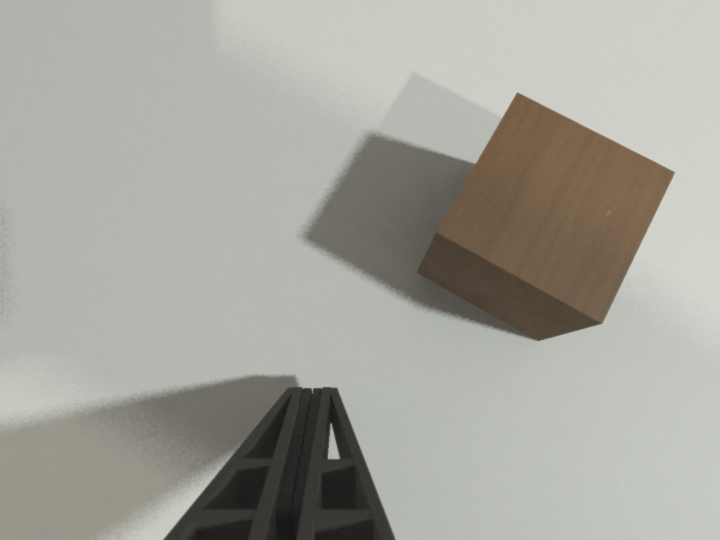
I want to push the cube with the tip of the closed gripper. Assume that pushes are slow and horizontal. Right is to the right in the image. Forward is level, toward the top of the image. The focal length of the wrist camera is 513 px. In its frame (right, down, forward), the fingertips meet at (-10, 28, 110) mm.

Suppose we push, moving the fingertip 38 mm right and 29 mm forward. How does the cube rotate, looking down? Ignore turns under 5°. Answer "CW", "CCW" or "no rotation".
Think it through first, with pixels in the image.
The push goes from (313, 400) to (482, 269).
In the image, it goes mostly right.
The center of mass is at (528, 229). Projected to the push's height, it's at (519, 237).
The push's line passes through the center of mass.
Pushing right, through the center of mass, slides it with almost no turn.
Answer: no rotation
